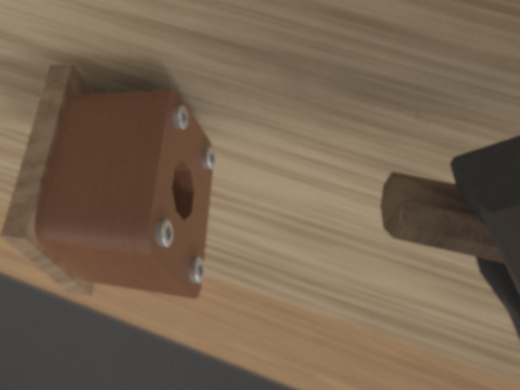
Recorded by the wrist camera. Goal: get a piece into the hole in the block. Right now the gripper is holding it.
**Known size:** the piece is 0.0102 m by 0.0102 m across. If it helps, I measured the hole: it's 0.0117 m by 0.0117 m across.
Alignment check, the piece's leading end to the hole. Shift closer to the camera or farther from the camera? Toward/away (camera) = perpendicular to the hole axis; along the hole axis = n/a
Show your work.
Tip at [390, 203], hole at [183, 190]
Gap along the axis ≈ 39.8 mm
Pushed straight in, it lands at [166, 190]
Its miss has a component of 16.9 px closer to the camera
Scale that way ≈ 1.83 px/mm
Offset = 16.9 / 1.83 = 9.2 mm
Answer: Farther
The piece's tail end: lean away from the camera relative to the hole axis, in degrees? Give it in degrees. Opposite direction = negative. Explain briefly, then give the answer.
If it were straight, the piece would be seen about 83° from end-on
It's seen about 107° from end-on
Its tail end leans 107 - 83 = 24° farther from the camera, so its tip points closer to the camera
Answer: 24
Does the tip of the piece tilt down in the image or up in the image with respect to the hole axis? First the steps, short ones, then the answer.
Tip at [390, 203]
10 mm back along its center line: [458, 218]
If it were straight, that would be at [462, 208]
The difference has a component of 10.9 px down in the image
At about 6.6 px/mm, that's 10.9 / 6.6 = 1.7 mm
Its tail end leans asin(1.7 / 10) = 10° that way, so its tip points up in the image
Answer: Up
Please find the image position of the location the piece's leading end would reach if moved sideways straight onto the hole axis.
[397, 202]
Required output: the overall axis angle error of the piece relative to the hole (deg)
26°
